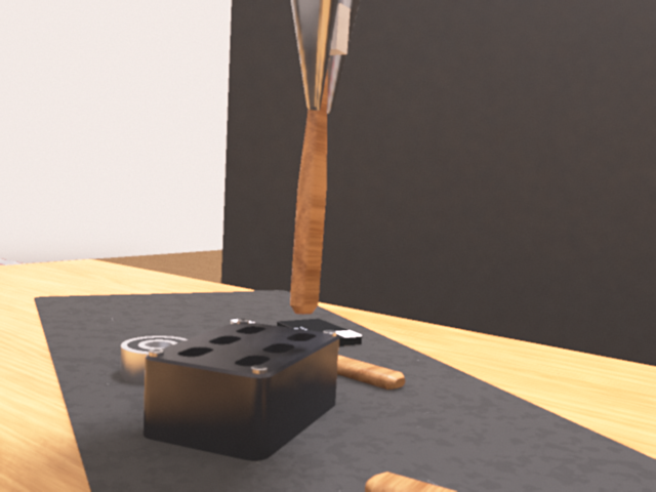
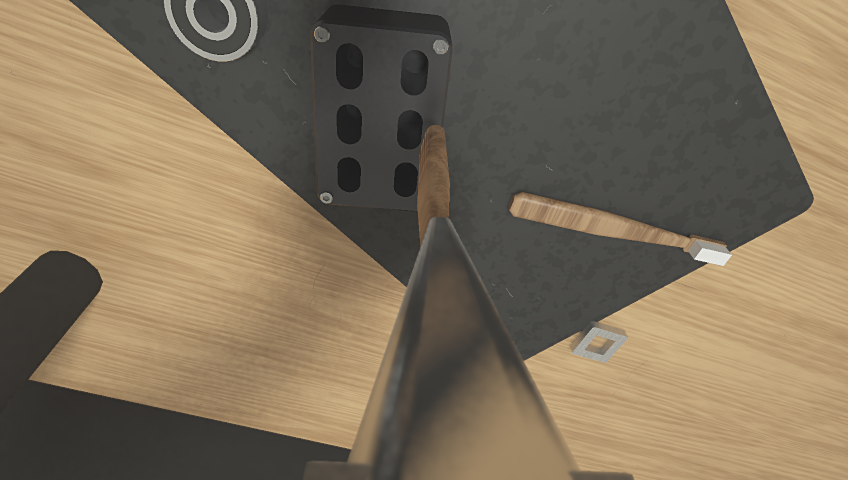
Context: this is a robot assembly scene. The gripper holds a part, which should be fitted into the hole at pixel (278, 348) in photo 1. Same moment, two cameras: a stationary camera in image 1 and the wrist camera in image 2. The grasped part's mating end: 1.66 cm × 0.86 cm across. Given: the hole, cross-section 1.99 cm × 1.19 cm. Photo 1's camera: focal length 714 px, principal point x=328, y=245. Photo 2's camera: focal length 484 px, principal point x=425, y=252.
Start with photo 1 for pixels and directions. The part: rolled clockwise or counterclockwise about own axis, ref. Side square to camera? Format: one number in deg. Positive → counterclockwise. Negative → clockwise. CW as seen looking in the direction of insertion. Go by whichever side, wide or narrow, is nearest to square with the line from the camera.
-35

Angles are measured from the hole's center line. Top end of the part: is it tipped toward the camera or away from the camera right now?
away

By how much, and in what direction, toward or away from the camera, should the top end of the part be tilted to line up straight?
5° toward the camera

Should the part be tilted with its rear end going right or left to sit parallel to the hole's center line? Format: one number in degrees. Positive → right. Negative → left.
-1

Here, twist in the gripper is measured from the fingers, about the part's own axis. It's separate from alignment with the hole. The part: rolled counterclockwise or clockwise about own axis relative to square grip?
clockwise

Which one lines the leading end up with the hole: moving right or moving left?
left

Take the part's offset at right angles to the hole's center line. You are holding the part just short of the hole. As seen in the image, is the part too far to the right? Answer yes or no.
Yes

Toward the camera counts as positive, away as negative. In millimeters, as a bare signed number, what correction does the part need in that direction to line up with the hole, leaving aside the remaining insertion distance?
-1.0

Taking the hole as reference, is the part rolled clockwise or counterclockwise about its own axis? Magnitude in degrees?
clockwise, 12°
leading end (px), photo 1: x=303, y=313
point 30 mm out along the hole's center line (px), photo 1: x=281, y=285
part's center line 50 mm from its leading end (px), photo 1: x=311, y=207
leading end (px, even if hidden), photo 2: x=432, y=140
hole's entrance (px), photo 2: x=409, y=130
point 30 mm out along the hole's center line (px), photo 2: x=407, y=157
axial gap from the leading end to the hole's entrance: 17.3 mm
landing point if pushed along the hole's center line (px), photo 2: x=431, y=125
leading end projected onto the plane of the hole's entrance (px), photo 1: x=301, y=349

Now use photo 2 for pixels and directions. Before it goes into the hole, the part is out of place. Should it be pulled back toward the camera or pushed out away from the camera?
Pushed out

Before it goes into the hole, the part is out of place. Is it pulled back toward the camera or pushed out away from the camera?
Pulled back
